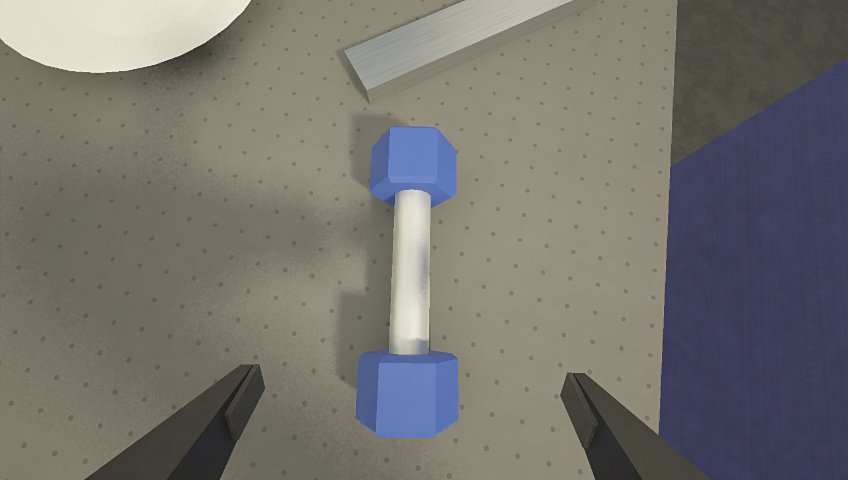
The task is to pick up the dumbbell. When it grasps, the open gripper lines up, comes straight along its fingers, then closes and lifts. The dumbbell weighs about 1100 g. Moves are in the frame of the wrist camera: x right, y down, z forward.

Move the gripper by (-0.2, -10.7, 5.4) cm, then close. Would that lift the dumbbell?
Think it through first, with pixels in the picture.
Open fingertips: (309, 127) and (515, 135)
Their height above the table: 8.0 cm
Way in: clear.
Between the pads: nothing. They close 3.2 cm short of it.
Answer: No.
